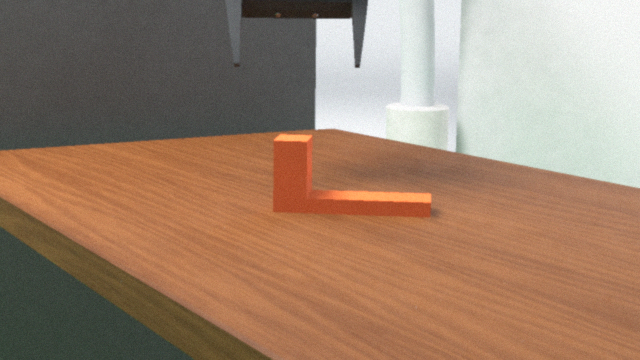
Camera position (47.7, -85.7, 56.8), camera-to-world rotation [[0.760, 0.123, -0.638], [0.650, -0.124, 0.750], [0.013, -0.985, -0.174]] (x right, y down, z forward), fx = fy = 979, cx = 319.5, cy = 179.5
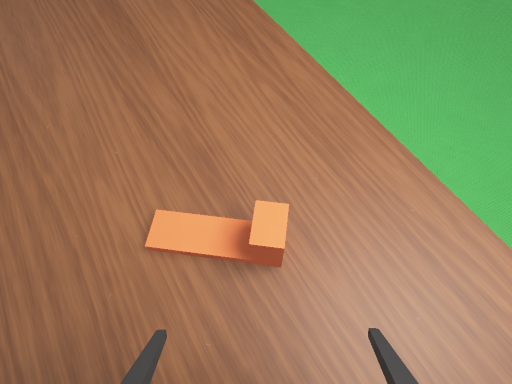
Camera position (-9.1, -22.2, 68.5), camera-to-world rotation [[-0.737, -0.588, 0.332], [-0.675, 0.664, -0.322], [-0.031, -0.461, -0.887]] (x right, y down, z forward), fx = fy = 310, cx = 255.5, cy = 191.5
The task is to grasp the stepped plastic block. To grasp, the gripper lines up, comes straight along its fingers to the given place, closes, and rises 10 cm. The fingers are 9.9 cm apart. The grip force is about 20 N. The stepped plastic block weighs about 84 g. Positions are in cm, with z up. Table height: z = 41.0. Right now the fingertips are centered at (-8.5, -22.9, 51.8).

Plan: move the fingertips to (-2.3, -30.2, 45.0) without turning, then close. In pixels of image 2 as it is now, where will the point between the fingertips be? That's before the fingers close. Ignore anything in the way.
(269, 211)

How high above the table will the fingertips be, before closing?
4.0 cm

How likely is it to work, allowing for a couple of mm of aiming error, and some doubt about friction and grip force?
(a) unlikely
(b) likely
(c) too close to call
b

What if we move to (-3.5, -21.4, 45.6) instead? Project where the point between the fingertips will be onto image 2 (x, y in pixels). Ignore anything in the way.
(199, 303)

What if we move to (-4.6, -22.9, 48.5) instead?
(219, 289)

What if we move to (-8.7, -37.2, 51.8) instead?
(417, 153)

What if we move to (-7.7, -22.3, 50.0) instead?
(248, 332)

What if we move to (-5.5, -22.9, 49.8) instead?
(227, 296)

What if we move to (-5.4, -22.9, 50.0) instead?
(226, 295)

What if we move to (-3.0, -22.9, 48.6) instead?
(202, 272)
